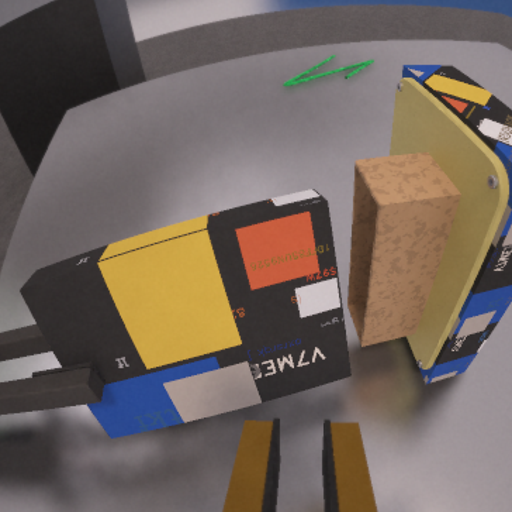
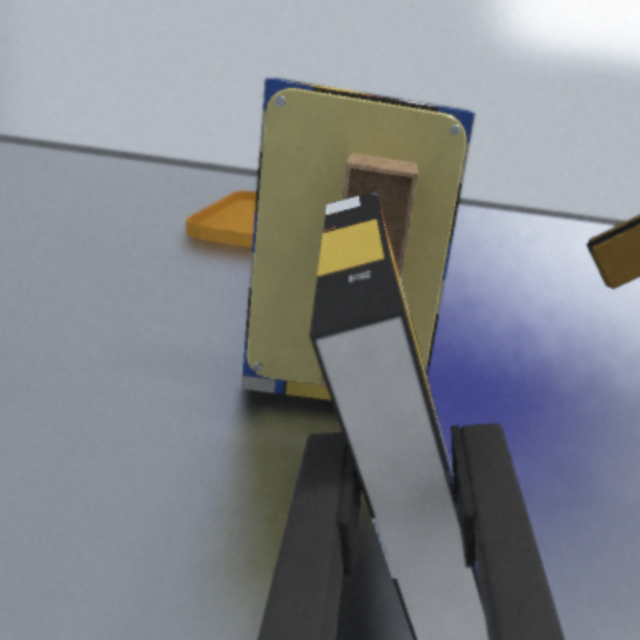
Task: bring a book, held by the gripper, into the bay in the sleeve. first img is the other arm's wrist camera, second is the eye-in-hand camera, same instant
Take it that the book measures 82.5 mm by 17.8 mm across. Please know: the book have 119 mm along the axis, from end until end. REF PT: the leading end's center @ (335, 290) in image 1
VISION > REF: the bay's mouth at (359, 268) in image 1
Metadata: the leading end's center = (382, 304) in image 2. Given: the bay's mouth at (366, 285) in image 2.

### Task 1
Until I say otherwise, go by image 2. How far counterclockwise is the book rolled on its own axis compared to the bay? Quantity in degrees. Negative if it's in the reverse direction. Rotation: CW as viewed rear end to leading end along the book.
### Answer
23

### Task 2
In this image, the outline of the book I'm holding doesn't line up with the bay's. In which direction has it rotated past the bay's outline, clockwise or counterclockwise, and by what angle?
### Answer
Counterclockwise, 23°.

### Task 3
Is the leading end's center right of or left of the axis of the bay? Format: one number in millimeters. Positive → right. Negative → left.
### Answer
6.9

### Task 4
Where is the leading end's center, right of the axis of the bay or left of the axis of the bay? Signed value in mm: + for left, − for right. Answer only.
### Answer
-6.9

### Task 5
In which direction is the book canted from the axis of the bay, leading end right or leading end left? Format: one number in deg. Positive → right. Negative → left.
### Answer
-4

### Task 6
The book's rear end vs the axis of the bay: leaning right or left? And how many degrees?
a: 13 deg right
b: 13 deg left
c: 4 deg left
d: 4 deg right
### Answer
d

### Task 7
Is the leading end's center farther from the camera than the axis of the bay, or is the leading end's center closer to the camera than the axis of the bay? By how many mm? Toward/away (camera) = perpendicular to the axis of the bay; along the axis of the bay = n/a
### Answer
farther, 2.4 mm

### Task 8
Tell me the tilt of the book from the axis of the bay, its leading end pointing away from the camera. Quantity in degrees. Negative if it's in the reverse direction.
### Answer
0

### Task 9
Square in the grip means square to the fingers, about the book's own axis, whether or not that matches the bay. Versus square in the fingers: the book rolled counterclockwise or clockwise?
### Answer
counterclockwise
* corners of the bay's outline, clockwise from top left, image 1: (356, 167), (377, 206), (360, 342), (348, 305)
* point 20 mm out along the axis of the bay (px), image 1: (313, 277)
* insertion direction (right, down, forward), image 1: [0.97, -0.20, 0.11]
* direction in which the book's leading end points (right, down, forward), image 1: [0.95, -0.26, 0.15]
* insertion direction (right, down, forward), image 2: [-0.04, -0.34, 0.94]
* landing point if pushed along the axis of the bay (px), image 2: (383, 293)
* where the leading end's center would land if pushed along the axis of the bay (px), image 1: (364, 284)
